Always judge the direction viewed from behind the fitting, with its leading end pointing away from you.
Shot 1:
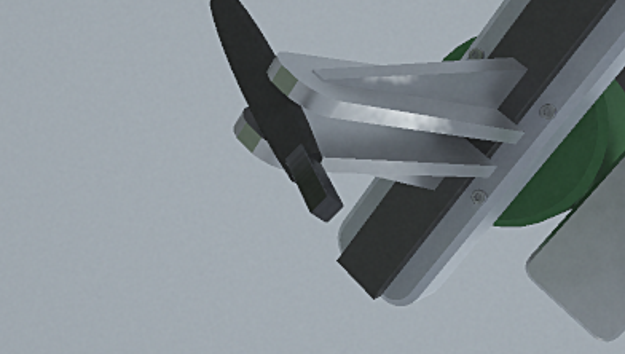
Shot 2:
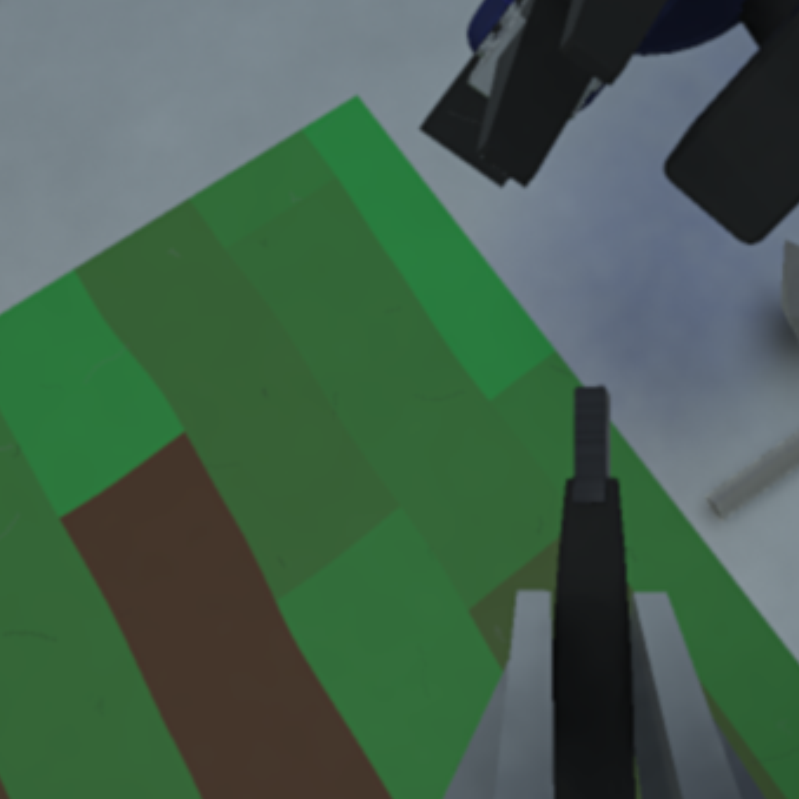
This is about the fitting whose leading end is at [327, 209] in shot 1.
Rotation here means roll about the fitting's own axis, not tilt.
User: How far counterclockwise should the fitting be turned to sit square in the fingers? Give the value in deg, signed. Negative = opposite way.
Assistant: -13

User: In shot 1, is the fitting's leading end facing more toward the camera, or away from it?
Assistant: Toward
